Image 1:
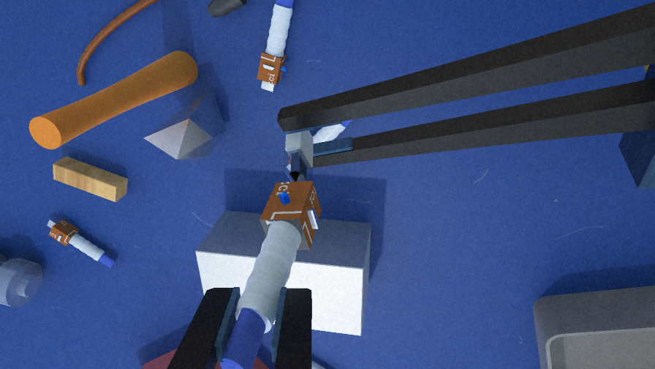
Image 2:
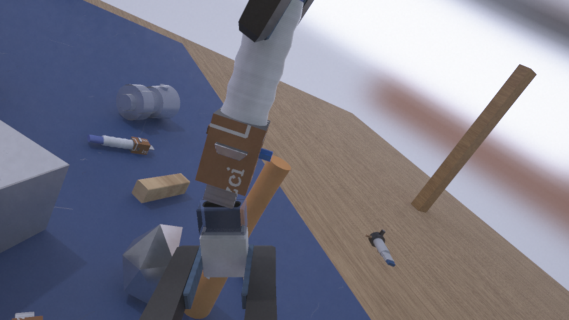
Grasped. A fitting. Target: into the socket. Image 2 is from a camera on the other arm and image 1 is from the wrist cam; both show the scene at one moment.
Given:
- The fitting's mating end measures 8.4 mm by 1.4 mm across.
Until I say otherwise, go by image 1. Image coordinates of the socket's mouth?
(298, 180)
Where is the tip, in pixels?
(304, 183)
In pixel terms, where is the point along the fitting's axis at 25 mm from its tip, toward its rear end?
(284, 237)
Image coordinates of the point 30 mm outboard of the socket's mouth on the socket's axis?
(295, 262)
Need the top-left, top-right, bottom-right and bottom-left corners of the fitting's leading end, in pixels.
(299, 174), (303, 173), (309, 192), (305, 192)
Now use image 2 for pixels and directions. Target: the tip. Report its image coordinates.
(218, 203)
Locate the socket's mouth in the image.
(221, 204)
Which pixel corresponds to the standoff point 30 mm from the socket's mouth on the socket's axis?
(212, 94)
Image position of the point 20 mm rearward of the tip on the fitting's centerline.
(239, 133)
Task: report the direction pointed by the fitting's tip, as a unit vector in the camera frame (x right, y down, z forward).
[-0.31, 0.90, 0.29]
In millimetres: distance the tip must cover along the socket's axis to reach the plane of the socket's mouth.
1.4 mm
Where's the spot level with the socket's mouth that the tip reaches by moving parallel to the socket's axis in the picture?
(218, 207)
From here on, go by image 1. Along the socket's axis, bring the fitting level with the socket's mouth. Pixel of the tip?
(304, 180)
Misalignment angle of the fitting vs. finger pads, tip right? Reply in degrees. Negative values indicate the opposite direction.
+11.1
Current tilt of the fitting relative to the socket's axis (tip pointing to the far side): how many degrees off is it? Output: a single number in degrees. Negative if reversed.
+14.8
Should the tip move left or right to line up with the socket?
Left
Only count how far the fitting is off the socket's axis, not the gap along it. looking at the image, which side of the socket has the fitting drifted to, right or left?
right
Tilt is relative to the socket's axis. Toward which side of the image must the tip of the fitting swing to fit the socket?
Left
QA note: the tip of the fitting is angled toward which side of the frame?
Right
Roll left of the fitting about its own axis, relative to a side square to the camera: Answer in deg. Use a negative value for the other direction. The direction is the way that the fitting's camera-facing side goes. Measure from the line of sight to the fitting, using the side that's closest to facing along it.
+29.9
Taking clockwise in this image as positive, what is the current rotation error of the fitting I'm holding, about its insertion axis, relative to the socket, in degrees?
+4.0°
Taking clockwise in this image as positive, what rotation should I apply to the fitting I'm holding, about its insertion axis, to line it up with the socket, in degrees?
-4.0°
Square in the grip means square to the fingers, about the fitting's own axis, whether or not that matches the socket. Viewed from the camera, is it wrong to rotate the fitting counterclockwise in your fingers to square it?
Yes
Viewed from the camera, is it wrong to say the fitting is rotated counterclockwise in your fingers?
No
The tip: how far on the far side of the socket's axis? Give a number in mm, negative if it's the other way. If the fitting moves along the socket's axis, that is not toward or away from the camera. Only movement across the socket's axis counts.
-0.2
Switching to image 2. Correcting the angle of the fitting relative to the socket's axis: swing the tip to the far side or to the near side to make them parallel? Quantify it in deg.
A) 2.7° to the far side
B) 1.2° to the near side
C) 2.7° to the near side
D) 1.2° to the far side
A
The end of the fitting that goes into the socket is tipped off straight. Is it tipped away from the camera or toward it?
toward
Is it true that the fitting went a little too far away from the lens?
No
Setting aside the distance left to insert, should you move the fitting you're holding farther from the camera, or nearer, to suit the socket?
Farther
